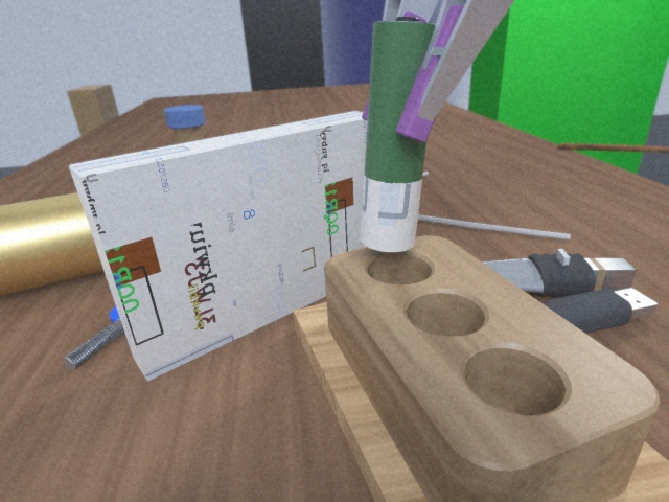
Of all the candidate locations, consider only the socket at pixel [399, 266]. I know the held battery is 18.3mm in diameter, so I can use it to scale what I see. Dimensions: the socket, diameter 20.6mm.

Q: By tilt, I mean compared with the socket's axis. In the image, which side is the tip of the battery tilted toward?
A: Left

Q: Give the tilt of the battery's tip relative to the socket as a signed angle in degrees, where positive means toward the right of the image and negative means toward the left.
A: -5°

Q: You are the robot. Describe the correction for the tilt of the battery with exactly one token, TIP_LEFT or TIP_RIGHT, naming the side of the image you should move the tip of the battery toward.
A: TIP_RIGHT

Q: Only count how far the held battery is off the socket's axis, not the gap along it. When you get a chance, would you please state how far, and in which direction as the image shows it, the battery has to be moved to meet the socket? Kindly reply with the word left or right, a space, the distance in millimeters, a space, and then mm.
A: right 4.1 mm

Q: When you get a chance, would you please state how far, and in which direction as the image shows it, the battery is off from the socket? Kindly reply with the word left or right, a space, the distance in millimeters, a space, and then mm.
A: left 4.1 mm

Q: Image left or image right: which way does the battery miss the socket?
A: Image left

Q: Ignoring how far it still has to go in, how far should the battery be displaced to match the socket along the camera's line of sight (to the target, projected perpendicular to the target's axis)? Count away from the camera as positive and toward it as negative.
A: -8.6 mm

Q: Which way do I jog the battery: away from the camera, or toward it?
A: toward

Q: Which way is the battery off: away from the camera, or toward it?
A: away

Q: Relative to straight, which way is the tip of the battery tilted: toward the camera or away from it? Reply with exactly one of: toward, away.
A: toward

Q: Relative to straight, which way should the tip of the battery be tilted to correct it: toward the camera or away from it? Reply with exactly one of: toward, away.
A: away

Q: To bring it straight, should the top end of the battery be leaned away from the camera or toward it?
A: Lean it 2 degrees toward the camera.
